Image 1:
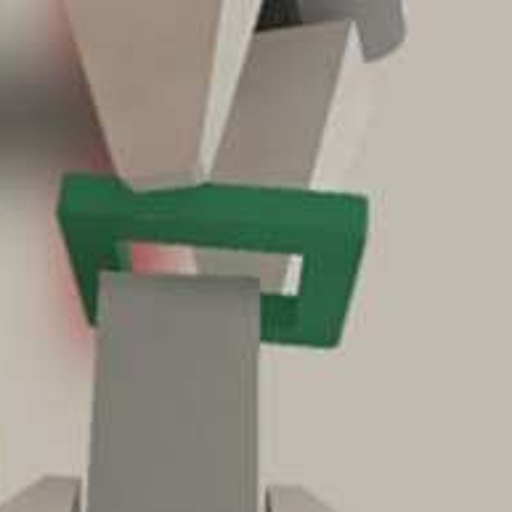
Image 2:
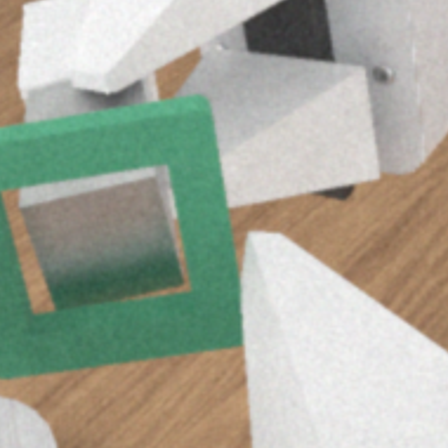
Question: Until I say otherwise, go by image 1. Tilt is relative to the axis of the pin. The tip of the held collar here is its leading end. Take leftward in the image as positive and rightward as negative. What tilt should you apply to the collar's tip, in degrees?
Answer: -4°

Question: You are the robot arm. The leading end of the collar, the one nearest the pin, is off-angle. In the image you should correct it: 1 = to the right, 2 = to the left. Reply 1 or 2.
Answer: 1

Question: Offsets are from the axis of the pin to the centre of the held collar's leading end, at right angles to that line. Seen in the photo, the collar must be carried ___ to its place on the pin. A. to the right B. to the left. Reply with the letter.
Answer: B

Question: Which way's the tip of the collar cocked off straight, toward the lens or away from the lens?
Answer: Toward

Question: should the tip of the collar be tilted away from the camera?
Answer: yes
